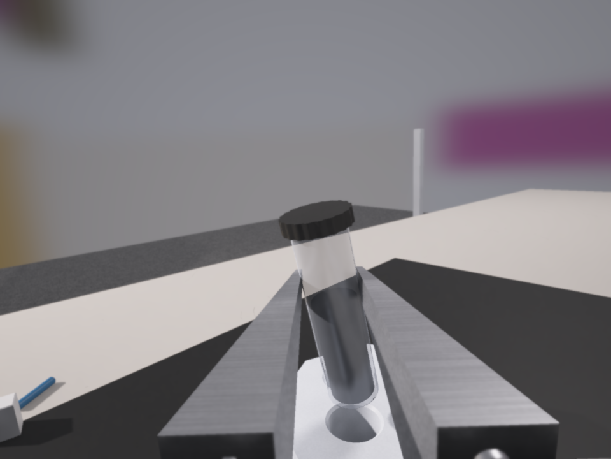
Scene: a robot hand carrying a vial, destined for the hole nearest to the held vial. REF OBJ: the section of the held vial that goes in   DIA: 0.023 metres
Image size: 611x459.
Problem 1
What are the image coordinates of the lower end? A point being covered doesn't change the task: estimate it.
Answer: (353, 390)
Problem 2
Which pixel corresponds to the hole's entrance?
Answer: (354, 420)
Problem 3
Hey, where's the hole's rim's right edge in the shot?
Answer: (380, 420)
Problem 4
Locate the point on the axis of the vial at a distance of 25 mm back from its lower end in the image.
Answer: (343, 344)
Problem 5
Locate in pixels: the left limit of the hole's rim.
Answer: (328, 419)
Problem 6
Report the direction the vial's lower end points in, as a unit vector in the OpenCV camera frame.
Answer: [0.21, 0.93, 0.29]
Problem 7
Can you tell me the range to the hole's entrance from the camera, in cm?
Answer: 18.9 cm
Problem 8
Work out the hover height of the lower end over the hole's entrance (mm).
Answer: 15 mm
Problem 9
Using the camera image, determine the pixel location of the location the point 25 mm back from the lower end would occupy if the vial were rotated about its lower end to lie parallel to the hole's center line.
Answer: (351, 339)
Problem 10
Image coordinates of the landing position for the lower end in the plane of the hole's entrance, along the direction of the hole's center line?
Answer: (354, 419)
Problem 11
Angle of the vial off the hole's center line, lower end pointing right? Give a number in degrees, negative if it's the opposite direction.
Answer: 8
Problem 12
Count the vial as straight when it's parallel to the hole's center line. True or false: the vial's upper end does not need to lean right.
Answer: false
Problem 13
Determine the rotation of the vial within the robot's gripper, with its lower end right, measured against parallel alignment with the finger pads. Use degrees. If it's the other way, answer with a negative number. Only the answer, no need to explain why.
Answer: 9
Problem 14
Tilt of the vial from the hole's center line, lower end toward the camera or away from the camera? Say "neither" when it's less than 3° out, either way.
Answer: Away
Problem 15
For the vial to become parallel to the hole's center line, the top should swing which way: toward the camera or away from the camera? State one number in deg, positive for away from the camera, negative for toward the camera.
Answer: 6
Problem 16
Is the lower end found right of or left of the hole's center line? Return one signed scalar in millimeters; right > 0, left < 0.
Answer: 0
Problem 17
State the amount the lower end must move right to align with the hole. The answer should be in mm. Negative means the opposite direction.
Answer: 0
